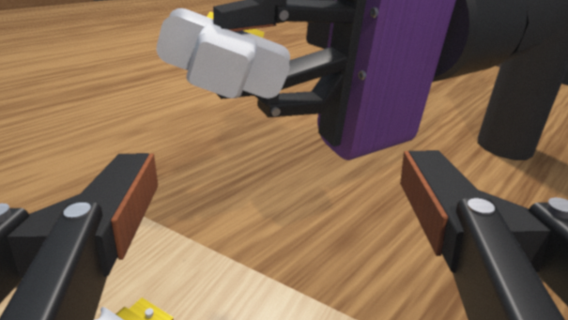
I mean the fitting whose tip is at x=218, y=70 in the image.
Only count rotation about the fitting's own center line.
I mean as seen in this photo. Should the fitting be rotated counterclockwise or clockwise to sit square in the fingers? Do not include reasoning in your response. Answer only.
counterclockwise
